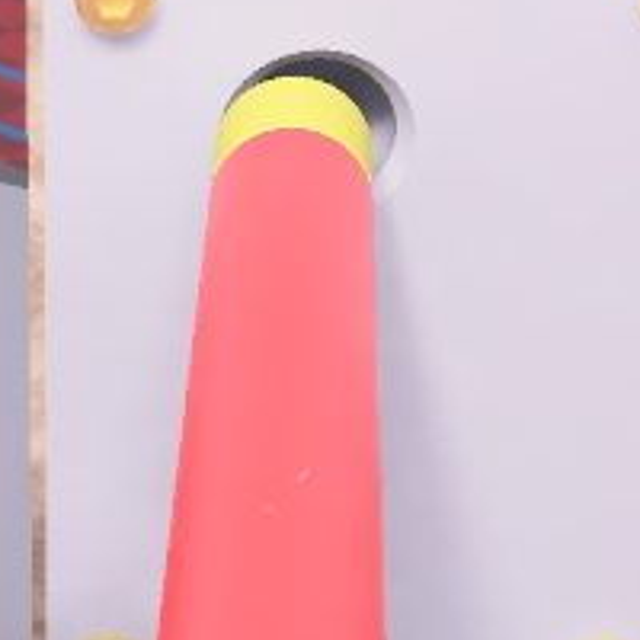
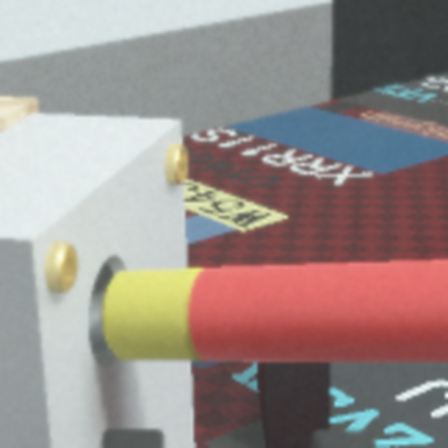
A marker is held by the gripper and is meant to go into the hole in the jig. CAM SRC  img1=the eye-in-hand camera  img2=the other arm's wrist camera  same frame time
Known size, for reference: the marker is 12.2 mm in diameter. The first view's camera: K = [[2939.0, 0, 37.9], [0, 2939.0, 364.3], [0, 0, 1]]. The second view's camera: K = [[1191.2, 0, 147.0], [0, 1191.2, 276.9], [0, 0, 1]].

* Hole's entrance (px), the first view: (316, 139)
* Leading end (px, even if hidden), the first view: (293, 147)
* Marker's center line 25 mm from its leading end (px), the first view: (288, 264)
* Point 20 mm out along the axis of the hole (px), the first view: (332, 266)
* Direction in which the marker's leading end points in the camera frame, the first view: [0.09, -0.40, 0.91]
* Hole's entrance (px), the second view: (110, 311)
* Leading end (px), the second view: (119, 315)
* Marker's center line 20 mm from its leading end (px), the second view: (257, 314)
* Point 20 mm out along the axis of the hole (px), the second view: (250, 325)
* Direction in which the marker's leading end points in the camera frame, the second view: [-0.89, 0.03, 0.45]
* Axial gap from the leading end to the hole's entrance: 2.2 mm
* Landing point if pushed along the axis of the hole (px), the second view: (104, 314)
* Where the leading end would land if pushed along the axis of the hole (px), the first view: (292, 134)

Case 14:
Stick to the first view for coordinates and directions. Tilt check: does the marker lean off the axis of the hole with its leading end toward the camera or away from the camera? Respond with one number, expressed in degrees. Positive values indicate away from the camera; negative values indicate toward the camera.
9.0

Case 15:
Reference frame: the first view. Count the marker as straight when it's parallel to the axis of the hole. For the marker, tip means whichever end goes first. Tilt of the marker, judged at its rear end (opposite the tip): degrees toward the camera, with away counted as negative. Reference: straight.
9.0°

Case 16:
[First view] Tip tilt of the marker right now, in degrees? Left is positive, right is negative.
-2.8°

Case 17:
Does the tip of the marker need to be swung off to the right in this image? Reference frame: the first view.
No.
